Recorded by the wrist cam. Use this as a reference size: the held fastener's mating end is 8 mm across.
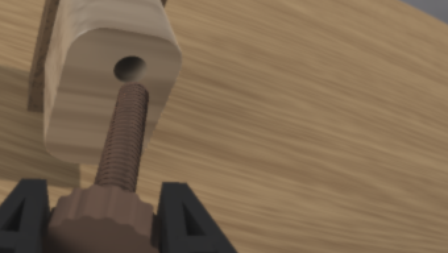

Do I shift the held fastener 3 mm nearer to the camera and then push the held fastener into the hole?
Not yet. Tilt the held fastener's tail end 11 degrees to the right and 14 degrees further from the camera, pivoting on its tip. Then make that move, and push it straight in.

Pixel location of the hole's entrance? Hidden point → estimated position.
(130, 70)

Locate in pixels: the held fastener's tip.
(134, 94)

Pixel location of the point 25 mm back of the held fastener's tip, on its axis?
(122, 150)

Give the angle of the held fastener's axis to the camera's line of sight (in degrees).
28 degrees

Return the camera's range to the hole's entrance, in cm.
12.2 cm

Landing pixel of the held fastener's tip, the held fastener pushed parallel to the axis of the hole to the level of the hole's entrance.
(130, 78)
